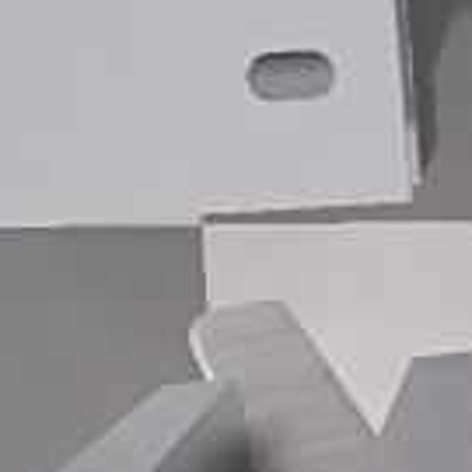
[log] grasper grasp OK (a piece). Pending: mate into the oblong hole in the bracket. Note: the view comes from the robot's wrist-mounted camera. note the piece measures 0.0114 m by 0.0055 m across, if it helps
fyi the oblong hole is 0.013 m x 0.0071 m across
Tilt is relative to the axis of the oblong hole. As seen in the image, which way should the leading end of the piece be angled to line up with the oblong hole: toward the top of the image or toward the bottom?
bottom
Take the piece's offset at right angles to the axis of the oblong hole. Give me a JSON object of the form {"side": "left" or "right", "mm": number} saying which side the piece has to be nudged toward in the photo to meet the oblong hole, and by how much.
{"side": "left", "mm": 6}
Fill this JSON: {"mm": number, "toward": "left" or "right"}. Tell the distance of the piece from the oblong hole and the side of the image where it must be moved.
{"mm": 6, "toward": "left"}
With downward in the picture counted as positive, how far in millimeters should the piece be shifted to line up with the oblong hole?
-21 mm
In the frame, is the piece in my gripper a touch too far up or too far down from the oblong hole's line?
down
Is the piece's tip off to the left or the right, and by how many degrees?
The left, 19°
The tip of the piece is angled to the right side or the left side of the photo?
It is angled to the left side.
